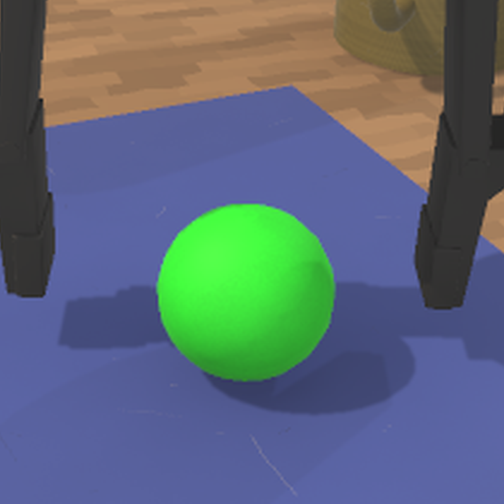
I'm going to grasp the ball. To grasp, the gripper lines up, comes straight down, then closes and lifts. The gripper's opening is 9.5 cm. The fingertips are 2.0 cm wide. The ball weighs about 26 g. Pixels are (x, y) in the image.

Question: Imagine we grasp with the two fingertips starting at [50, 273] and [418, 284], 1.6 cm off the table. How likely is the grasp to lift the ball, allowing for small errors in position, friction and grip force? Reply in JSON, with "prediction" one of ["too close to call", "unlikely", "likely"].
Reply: {"prediction": "likely"}
